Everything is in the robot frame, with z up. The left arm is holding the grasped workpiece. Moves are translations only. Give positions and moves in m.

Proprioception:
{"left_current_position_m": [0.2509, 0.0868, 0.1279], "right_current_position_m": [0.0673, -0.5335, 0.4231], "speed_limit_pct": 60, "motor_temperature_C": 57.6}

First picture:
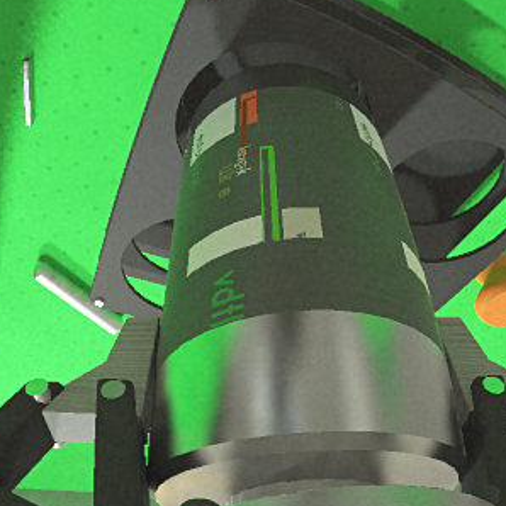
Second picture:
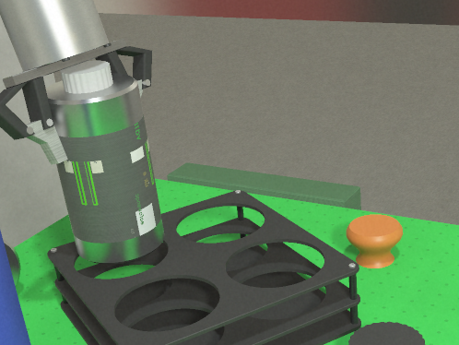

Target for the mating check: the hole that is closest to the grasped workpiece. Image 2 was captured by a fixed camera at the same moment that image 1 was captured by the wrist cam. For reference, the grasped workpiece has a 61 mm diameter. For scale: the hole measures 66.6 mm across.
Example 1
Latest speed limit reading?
60%
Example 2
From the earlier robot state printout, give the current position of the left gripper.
[0.2509, 0.0868, 0.1279]
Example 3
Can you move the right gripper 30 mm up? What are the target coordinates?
[0.0673, -0.5335, 0.4531]
